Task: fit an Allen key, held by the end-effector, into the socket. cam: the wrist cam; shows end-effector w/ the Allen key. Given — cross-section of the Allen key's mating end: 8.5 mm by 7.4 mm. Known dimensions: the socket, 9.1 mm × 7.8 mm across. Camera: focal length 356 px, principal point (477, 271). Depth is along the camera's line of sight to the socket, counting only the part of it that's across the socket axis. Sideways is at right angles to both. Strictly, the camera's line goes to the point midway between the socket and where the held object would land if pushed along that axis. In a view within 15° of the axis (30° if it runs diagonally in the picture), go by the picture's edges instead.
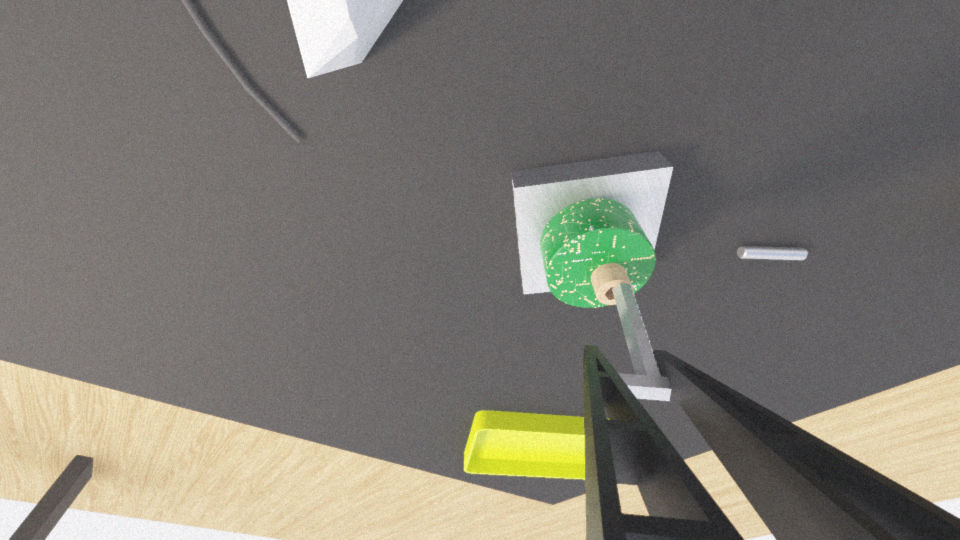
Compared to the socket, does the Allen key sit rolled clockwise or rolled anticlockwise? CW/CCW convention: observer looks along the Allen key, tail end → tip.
clockwise

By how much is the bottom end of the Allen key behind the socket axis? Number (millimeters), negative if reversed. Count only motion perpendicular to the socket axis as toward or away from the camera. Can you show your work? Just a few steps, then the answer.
Tip at (622, 288), socket at (614, 293)
Gap along the axis ≈ 1.4 mm
Pushed straight in, it lands at (621, 286)
Its miss has a component of 4.4 px toward the viewer
Scale that way ≈ 1.57 px/mm
Offset = 4.4 / 1.57 = 2.8 mm
=> -2.8

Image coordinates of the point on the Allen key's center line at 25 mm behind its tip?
(636, 336)

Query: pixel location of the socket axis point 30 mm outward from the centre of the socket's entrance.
(638, 351)

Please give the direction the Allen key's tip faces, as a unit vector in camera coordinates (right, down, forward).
[0.08, -0.67, 0.74]

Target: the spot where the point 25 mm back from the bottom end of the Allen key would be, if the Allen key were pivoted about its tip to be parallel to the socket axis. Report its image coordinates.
(642, 336)
